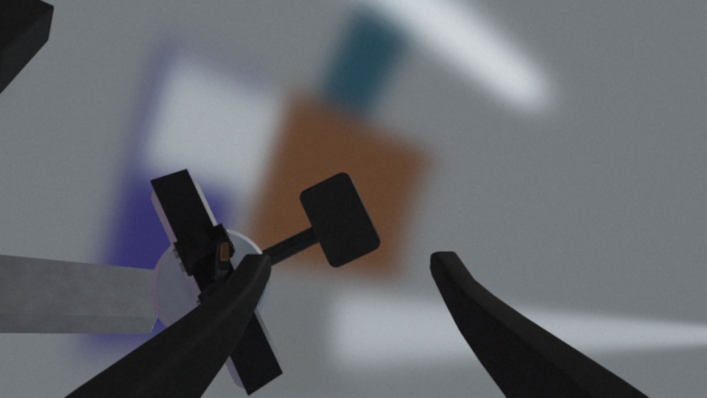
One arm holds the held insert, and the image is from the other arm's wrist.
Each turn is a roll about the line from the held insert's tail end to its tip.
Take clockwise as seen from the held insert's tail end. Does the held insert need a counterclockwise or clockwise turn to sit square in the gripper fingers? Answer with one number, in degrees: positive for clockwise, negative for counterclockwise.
24
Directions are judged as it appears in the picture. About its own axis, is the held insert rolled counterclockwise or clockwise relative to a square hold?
Clockwise
